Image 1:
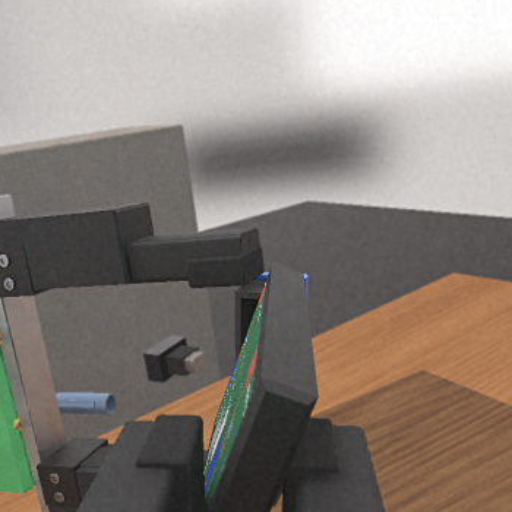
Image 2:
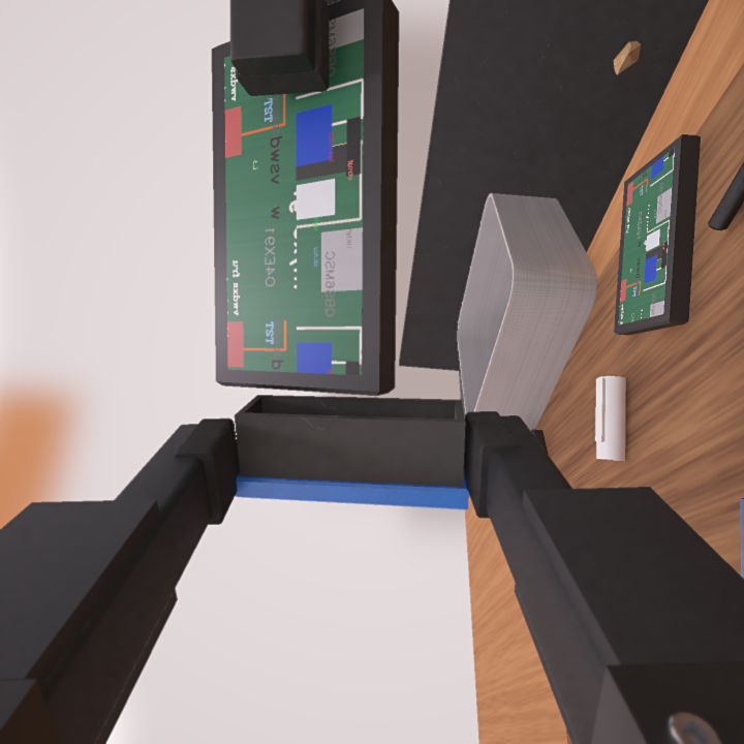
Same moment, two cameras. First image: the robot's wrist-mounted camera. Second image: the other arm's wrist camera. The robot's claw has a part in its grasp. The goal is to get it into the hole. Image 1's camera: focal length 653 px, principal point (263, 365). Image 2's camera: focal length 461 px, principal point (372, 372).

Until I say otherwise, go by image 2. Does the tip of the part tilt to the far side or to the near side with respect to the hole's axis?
Near side
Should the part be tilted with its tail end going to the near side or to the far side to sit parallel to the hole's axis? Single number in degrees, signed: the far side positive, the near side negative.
-12
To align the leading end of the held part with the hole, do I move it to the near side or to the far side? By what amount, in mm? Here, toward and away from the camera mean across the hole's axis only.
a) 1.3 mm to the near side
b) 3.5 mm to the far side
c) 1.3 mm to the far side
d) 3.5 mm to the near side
d
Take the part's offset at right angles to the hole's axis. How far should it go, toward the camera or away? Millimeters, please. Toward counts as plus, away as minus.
+3.5 mm
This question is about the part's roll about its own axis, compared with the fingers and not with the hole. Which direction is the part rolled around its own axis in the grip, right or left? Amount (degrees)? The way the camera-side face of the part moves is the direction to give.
Left, 19 deg
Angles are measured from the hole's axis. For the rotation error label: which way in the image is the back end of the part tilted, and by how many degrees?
Right, 3°
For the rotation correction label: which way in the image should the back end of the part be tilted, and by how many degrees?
Left, 3°
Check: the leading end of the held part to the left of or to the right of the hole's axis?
Left
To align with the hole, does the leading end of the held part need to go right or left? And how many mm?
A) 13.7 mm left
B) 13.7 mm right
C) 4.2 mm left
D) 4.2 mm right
B
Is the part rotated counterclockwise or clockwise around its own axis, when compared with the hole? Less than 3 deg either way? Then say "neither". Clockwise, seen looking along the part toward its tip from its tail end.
Clockwise
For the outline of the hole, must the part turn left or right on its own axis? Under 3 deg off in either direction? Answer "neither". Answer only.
Right
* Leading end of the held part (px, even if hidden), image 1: (257, 347)
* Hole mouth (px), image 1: (260, 385)
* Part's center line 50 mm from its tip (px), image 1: (249, 415)
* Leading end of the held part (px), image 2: (300, 389)
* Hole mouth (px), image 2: (351, 407)
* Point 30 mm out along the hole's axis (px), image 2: (347, 296)
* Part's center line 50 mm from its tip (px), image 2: (299, 203)
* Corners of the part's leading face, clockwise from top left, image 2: (222, 386), (239, 384), (388, 393), (376, 396)
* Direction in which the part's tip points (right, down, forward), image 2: [-0.01, 1.00, 0.06]
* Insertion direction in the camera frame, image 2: [0.02, 0.96, 0.27]
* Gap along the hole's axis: 4.7 mm
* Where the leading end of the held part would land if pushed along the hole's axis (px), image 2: (301, 405)
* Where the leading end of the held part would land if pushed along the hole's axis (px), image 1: (261, 343)
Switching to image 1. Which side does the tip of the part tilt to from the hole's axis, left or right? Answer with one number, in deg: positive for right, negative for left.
-12
